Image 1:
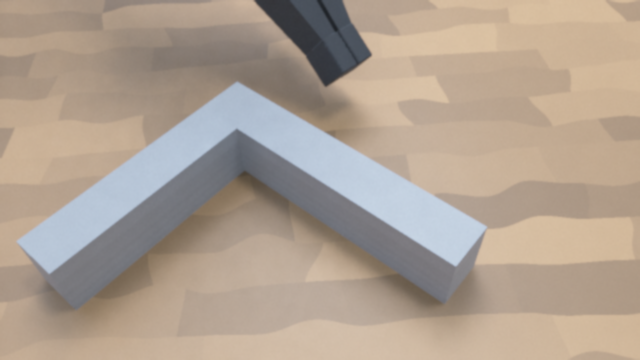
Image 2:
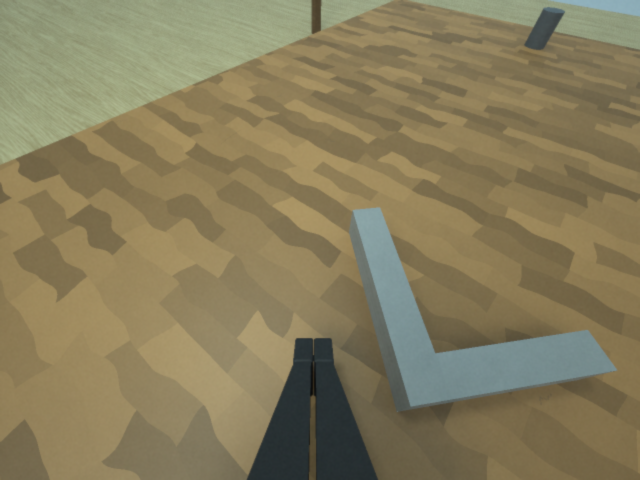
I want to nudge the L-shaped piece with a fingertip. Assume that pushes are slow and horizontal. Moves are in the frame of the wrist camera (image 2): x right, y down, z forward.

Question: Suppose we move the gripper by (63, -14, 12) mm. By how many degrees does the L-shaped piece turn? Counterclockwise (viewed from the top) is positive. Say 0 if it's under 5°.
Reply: 0

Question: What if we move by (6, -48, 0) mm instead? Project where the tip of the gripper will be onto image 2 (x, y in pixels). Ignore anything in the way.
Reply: (327, 247)

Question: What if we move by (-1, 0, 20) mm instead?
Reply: (313, 338)
